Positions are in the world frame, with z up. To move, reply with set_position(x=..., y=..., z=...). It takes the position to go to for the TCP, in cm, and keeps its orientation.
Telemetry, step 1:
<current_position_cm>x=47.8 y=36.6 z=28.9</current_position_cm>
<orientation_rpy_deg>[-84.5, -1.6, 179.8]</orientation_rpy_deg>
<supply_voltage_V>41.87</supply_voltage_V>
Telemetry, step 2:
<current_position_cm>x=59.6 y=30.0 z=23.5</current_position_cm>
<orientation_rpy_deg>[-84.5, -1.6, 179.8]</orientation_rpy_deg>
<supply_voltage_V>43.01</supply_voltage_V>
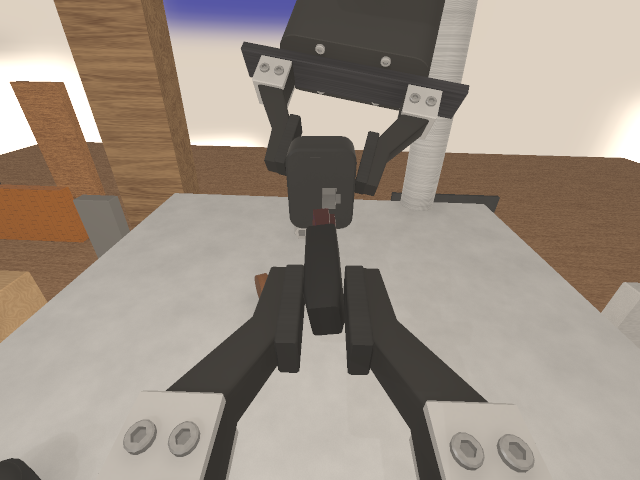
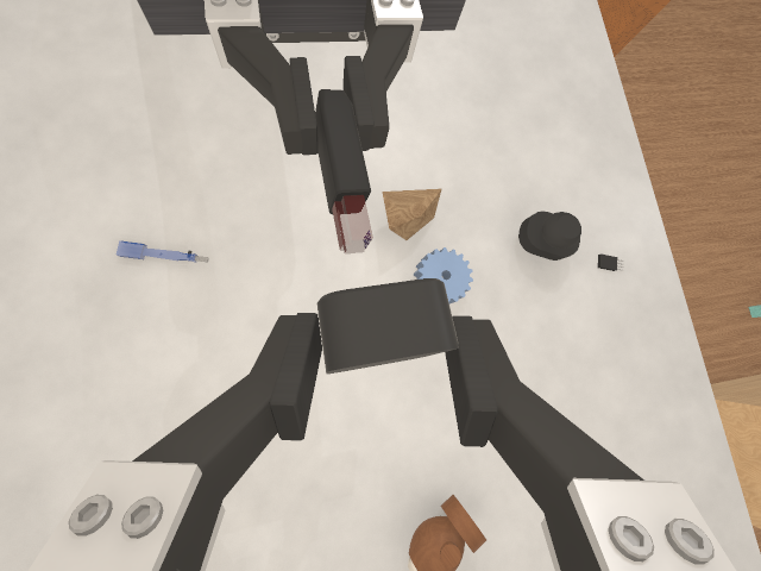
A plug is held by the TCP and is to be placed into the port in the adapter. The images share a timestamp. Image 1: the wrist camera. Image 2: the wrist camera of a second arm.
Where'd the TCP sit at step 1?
x=47.8 y=36.6 z=28.9
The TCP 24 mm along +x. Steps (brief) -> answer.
Now at x=59.6 y=30.0 z=23.5
Move by x=2.4 y=0.0 z=0.0
x: 59.6 + 2.4 = 62.0
y: 30.0 + 0.0 = 30.0
z: 23.5 + 0.0 = 23.5
Final answer: set_position(x=62.0, y=30.0, z=23.5)
